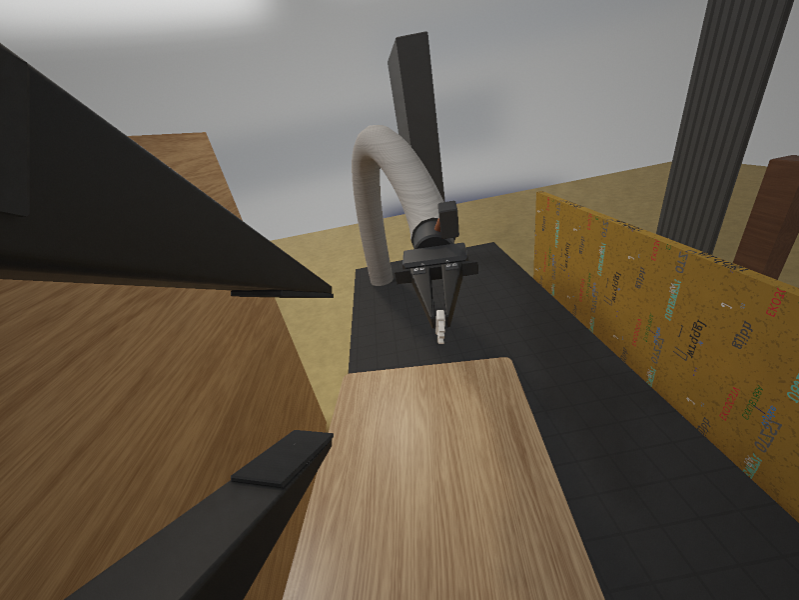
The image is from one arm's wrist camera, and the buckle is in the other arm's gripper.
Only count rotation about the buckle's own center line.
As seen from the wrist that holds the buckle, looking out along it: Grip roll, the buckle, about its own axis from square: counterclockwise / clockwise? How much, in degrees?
Counterclockwise, 10 degrees
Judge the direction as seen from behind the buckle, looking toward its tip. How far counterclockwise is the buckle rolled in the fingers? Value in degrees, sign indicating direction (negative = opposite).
10
